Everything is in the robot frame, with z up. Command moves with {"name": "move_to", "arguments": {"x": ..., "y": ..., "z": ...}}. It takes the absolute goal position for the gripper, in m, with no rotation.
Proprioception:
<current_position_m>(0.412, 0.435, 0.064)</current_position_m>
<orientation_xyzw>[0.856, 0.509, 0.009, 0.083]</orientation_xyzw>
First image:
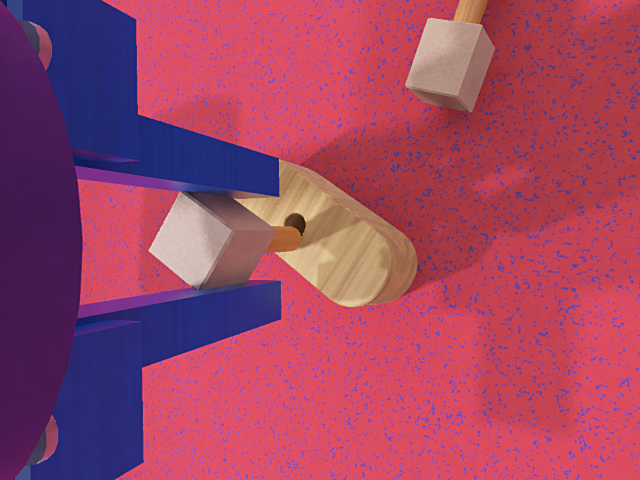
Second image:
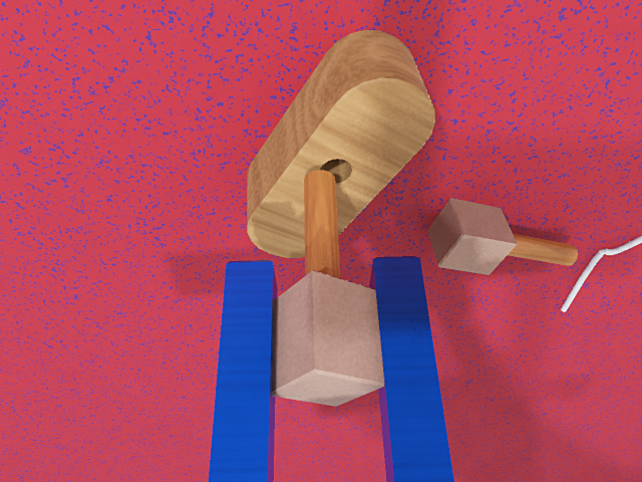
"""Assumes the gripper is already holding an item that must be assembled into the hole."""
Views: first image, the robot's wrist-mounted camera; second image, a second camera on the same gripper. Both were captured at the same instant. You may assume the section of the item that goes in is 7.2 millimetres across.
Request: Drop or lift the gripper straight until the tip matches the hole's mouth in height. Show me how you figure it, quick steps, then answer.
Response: Now at (0.412, 0.435, 0.064)
Move by (0.000, 0.000, -0.002)
x: 0.412 + 0.000 = 0.412
y: 0.435 + 0.000 = 0.435
z: 0.064 - 0.002 = 0.062
Answer: {"name": "move_to", "arguments": {"x": 0.412, "y": 0.435, "z": 0.062}}
